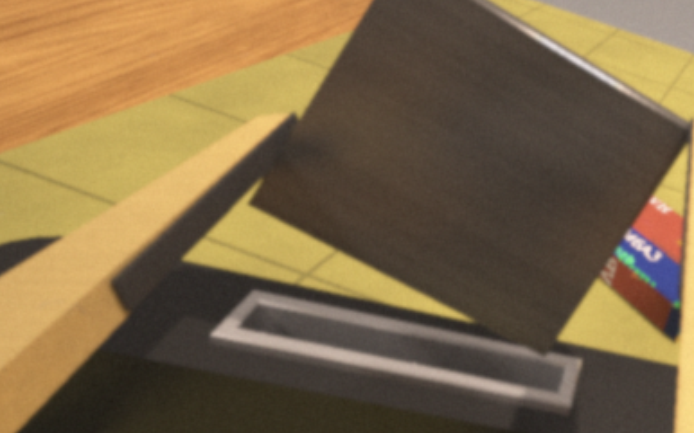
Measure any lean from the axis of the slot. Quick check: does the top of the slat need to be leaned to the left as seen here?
Yes.
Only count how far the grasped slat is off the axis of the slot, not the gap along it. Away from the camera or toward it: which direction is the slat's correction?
Away from the camera.
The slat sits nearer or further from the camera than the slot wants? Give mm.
Nearer, 1.4 mm.
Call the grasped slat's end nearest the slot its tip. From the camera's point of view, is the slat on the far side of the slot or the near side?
The near side
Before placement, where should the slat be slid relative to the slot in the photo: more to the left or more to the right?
It should be slid more to the right.
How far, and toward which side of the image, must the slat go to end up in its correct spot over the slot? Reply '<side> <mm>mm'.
right 3.0mm
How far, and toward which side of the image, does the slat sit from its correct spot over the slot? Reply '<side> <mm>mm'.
left 3.0mm
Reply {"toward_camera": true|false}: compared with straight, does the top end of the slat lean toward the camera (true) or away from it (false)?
{"toward_camera": false}
